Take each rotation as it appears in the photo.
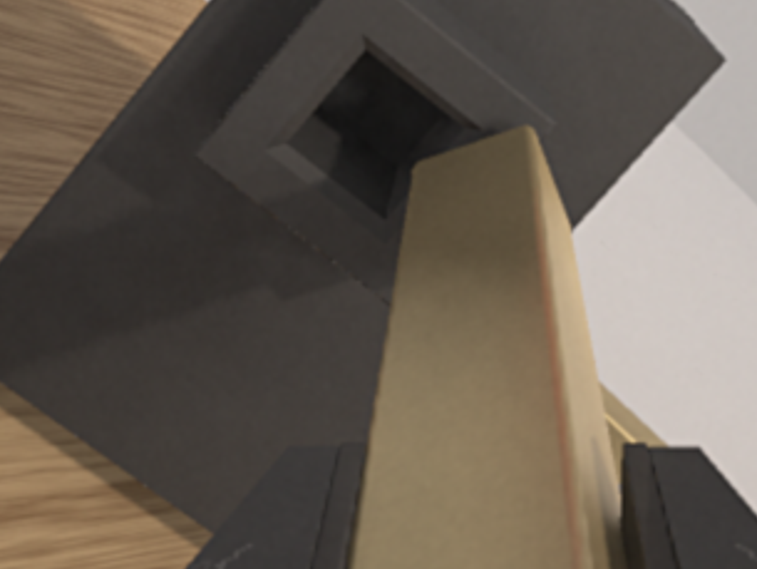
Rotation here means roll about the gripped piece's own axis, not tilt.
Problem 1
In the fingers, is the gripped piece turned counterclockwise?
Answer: yes
